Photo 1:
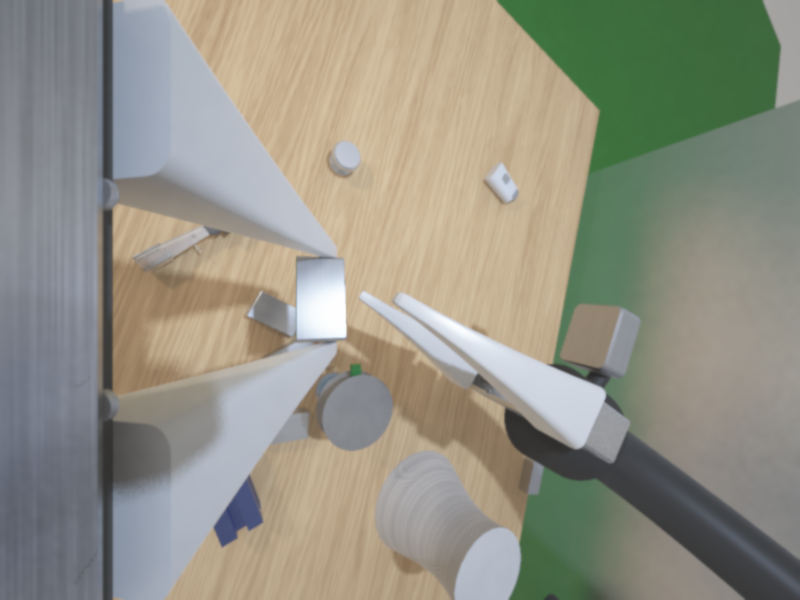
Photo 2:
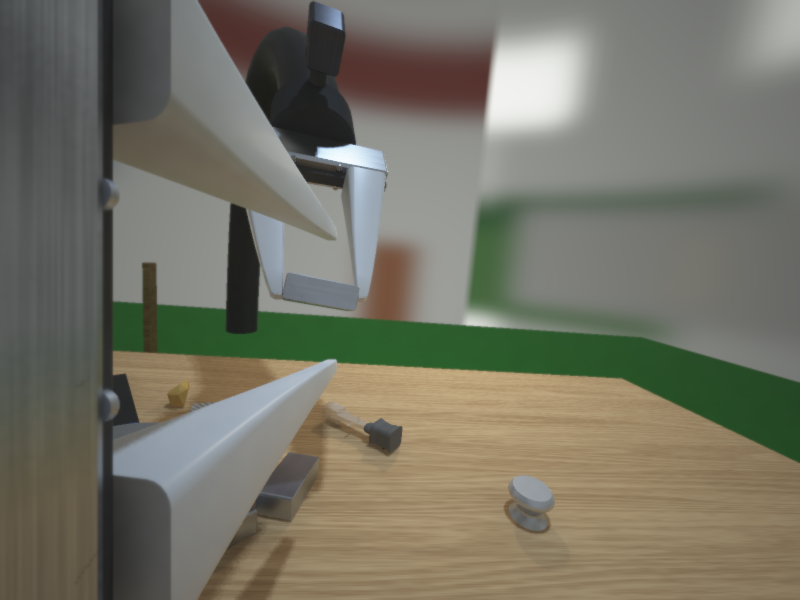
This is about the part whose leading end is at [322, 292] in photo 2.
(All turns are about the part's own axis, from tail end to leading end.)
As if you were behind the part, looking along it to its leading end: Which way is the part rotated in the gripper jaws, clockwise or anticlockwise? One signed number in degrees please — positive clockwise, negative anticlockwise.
-8

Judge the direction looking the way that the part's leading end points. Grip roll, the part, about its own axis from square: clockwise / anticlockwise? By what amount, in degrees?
Anticlockwise, 8 deg
